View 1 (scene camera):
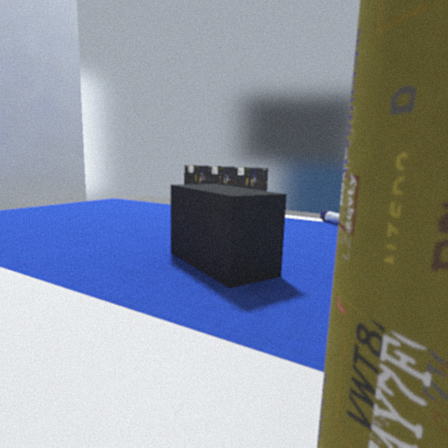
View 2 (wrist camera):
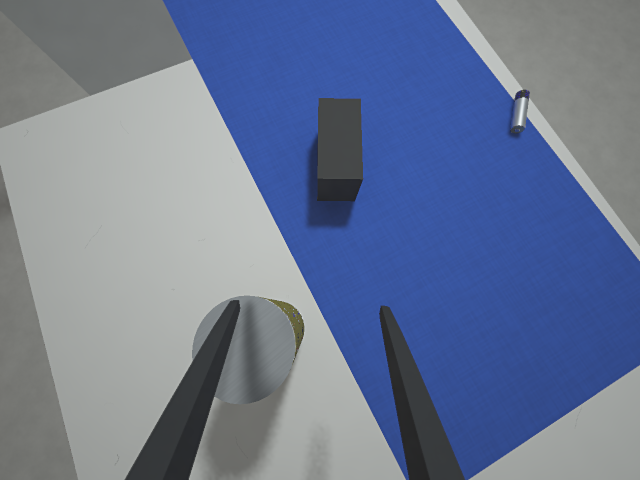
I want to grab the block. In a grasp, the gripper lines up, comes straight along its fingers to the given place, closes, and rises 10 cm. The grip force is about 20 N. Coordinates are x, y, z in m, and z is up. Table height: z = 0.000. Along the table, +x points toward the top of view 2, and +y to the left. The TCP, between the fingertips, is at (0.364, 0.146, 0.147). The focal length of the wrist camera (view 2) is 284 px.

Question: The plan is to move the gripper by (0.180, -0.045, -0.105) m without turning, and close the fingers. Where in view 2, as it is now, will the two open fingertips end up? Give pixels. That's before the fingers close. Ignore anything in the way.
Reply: (323, 120) and (392, 123)

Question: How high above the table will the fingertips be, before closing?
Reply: 0.042 m

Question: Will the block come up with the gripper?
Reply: No.
